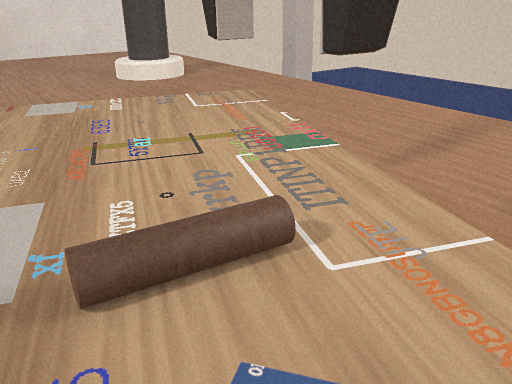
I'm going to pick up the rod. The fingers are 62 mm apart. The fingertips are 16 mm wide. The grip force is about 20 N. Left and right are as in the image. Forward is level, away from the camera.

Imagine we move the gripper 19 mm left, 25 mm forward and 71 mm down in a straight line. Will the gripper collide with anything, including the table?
Yes
